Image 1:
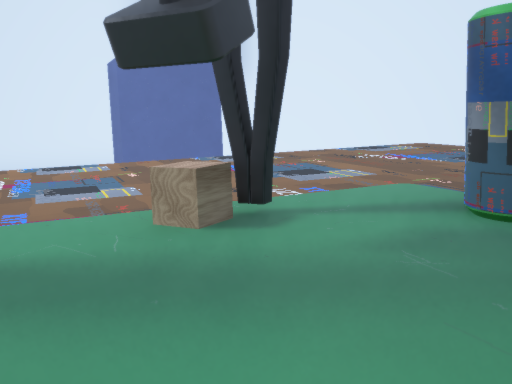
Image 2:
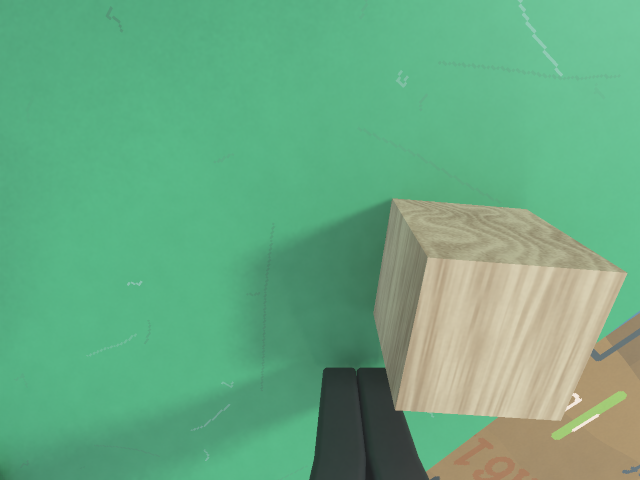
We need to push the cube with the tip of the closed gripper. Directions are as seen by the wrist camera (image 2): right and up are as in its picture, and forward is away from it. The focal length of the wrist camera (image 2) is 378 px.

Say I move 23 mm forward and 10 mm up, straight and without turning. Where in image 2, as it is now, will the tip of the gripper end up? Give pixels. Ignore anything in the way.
(349, 330)

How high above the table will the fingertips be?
-18 mm

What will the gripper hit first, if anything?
The table

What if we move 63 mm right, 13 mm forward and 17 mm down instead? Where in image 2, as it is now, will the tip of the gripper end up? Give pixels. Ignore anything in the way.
(554, 424)
